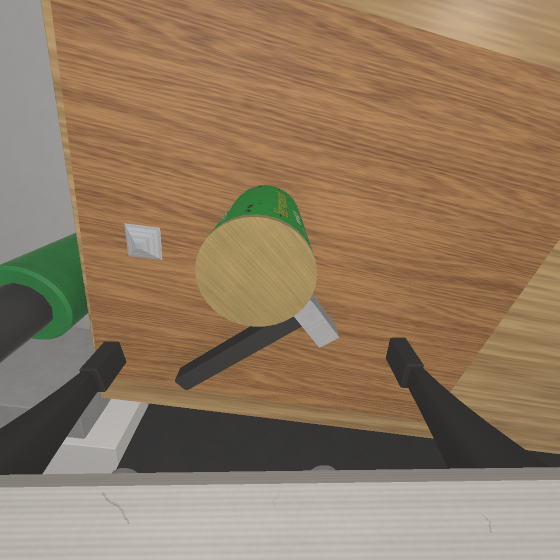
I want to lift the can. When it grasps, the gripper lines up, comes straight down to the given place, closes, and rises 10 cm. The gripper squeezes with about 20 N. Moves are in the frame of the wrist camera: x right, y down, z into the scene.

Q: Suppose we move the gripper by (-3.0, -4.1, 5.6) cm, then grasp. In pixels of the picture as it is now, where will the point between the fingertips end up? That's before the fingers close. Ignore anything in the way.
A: (215, 257)

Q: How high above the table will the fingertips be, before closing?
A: 10.2 cm

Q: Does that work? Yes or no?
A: No

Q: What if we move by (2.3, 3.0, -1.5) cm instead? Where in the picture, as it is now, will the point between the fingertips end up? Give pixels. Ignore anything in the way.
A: (318, 451)

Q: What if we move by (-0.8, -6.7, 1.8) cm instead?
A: (241, 194)

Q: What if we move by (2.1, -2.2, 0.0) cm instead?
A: (308, 293)

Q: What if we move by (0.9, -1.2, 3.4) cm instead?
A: (278, 309)
